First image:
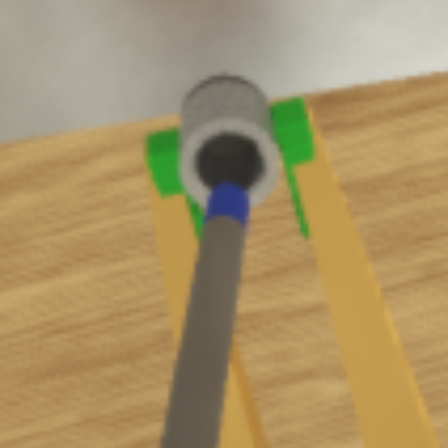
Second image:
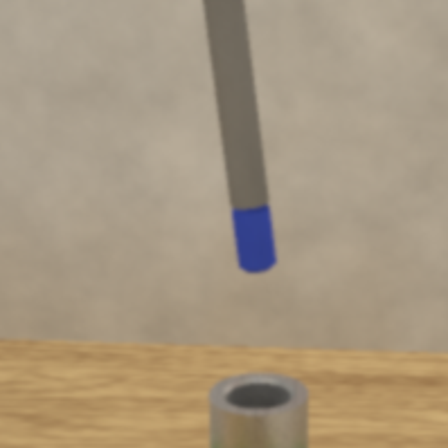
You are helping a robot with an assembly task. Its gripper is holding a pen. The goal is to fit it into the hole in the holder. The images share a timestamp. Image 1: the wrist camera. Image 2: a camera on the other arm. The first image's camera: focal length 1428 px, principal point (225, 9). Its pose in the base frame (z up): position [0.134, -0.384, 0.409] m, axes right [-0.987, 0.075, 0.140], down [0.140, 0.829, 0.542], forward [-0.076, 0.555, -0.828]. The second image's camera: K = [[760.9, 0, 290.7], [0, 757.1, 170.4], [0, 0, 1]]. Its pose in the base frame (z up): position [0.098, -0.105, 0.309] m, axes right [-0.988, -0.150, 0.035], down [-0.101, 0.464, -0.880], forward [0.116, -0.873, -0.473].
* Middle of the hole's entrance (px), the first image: (229, 166)
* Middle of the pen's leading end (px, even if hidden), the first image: (229, 200)
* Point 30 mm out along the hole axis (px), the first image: (234, 228)
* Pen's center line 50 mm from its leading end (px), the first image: (202, 362)
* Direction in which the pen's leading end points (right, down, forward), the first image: [0.07, -0.32, 0.95]
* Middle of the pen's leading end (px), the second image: (258, 268)
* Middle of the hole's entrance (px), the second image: (258, 392)
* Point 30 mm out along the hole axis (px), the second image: (257, 239)
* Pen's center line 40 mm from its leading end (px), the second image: (230, 57)
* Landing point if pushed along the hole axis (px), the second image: (259, 386)
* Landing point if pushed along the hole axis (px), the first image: (225, 153)
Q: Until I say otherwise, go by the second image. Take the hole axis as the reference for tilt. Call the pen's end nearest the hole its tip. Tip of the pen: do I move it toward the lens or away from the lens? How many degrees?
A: Toward the lens, 2.8°
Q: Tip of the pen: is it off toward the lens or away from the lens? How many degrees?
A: Away from the lens, 2.8°
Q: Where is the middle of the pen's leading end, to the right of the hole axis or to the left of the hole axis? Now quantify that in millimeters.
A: Right, 0.1 mm
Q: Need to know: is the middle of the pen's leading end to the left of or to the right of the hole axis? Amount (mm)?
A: Right, 0.1 mm
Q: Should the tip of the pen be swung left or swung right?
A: It should be swung left.
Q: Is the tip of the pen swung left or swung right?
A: It's swung right.
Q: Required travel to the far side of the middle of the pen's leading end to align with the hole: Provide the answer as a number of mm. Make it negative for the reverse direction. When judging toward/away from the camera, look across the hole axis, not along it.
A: -2.6
